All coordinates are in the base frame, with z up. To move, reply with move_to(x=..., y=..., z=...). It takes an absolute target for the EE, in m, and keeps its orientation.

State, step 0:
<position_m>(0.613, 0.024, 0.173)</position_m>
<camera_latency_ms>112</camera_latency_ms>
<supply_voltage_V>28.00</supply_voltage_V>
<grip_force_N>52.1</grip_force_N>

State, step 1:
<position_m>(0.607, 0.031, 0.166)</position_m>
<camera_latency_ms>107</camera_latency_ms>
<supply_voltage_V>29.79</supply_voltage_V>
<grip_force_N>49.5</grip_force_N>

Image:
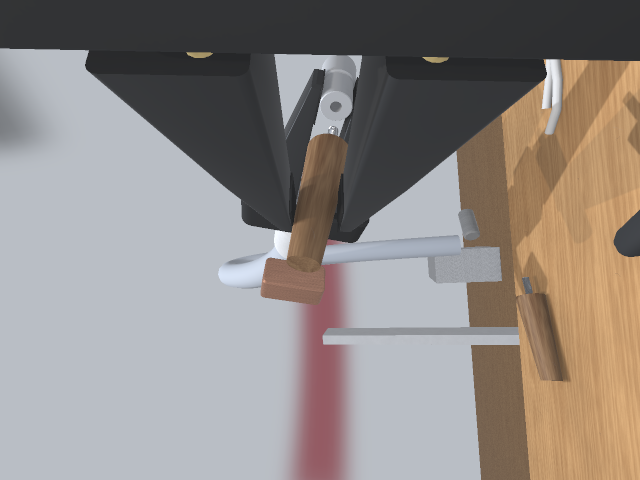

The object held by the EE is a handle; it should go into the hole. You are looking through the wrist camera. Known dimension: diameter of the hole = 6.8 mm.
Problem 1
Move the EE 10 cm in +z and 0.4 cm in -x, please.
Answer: move_to(x=0.603, y=0.031, z=0.266)

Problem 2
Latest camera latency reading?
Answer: 107 ms
